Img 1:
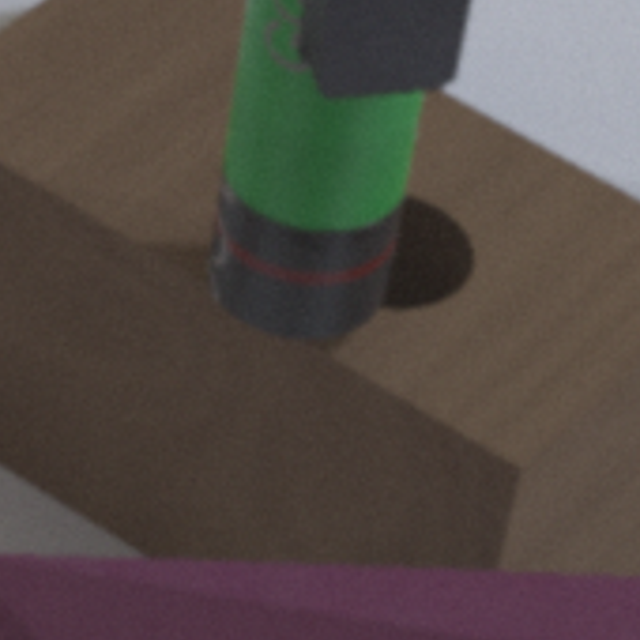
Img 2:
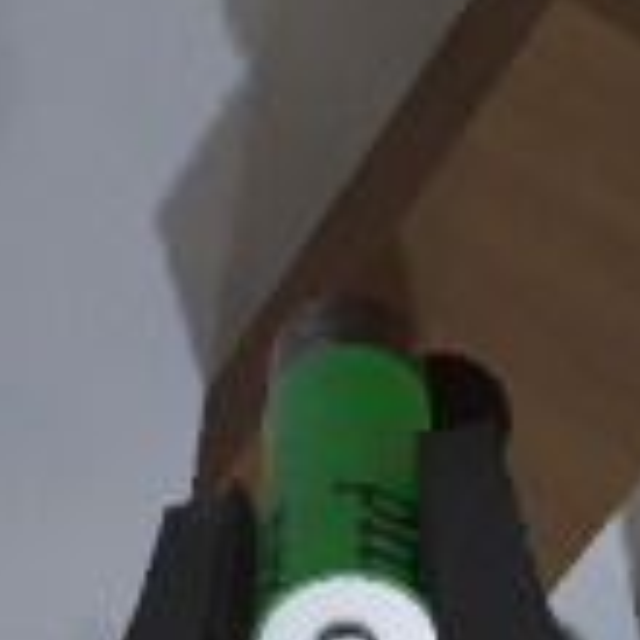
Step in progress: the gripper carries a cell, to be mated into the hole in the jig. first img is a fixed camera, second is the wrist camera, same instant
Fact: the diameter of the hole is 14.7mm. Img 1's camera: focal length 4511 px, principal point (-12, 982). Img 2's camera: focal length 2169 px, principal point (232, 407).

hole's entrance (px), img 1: (384, 249)
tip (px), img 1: (295, 282)
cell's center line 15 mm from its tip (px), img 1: (321, 133)
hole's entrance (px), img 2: (433, 421)
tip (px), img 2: (347, 363)
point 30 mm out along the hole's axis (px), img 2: (446, 584)
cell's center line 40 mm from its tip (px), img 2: (347, 585)
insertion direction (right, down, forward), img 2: [0.05, -0.44, 0.90]
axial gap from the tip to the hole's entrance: 2 mm
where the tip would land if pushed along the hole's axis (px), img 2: (347, 354)
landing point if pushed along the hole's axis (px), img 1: (291, 302)

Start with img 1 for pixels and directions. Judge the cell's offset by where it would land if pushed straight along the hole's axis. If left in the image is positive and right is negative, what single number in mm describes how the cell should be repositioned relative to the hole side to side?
-7 mm

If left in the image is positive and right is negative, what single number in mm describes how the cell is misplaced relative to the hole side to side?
+7 mm

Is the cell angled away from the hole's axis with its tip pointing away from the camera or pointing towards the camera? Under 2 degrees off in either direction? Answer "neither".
neither

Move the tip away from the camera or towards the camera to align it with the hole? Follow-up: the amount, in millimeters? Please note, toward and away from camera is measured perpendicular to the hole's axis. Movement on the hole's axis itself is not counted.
away, 8 mm

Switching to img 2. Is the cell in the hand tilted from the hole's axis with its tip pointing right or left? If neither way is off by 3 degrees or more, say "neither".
neither
